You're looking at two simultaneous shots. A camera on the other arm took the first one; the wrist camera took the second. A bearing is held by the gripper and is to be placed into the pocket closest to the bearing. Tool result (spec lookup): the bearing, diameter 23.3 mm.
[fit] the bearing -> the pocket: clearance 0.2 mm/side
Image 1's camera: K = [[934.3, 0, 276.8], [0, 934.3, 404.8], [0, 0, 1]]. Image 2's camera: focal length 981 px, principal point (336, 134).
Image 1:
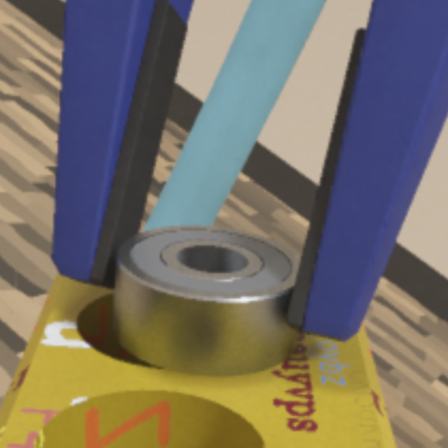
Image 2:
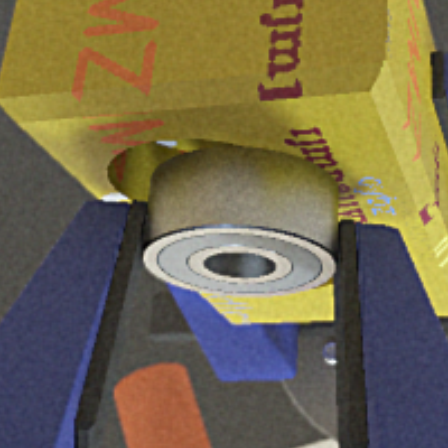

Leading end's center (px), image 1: (205, 331)
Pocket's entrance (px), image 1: (169, 324)
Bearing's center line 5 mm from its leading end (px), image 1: (209, 295)
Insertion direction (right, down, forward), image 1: [-0.10, 0.85, 0.51]
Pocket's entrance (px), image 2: (204, 183)
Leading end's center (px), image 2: (245, 190)
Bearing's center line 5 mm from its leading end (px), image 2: (242, 227)
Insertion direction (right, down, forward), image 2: [0.04, -0.88, 0.47]
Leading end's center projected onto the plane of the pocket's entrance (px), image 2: (245, 187)
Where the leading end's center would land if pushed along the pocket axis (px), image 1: (205, 334)

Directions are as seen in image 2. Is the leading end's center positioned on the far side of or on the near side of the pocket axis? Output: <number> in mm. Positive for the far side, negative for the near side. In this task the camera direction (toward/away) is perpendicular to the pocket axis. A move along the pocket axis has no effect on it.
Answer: 0

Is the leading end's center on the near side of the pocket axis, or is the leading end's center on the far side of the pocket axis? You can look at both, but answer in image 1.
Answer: Near side

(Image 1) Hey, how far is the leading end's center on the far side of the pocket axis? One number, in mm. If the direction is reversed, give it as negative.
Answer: -2
